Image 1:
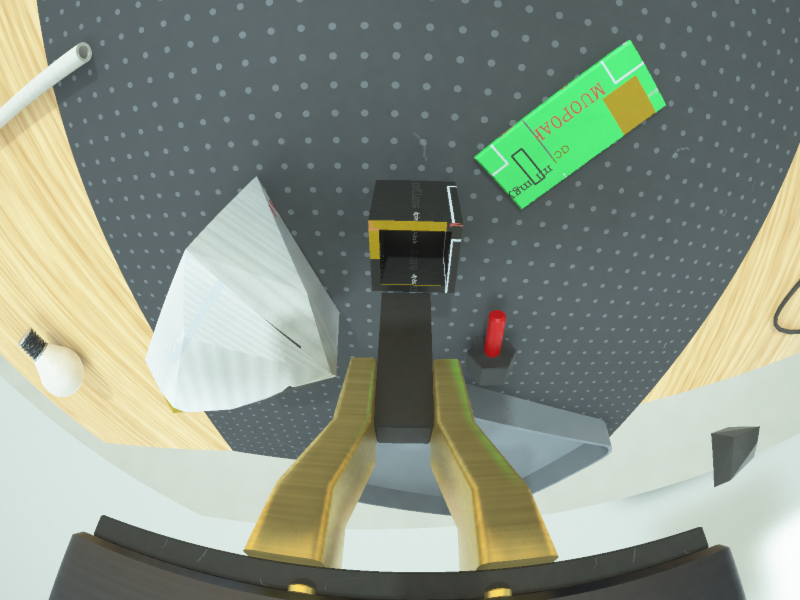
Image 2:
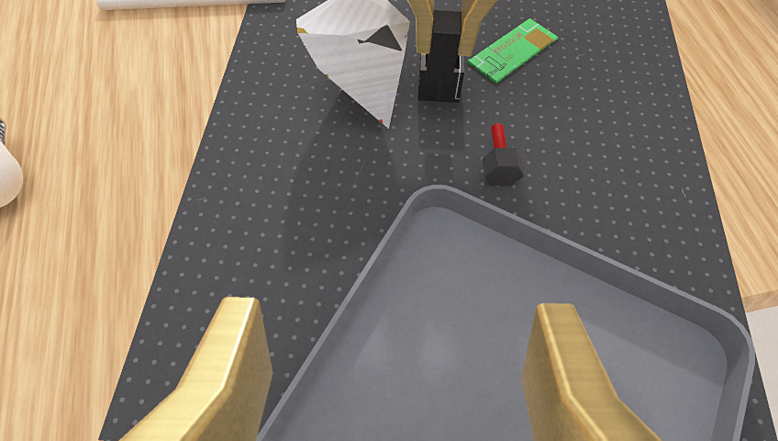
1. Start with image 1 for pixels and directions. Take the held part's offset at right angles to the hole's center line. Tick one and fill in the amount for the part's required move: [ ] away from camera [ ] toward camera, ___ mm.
Toward camera, 17.1 mm
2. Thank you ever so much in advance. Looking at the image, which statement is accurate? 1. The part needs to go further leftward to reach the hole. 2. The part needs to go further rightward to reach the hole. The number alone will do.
2
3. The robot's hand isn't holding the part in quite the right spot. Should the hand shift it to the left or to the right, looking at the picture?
It should shift it to the right.
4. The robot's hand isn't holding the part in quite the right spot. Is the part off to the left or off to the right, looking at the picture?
It's off to the left.
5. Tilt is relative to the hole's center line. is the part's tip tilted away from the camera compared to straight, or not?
no
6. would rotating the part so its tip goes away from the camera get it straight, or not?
yes
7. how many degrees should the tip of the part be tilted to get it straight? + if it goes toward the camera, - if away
-8°
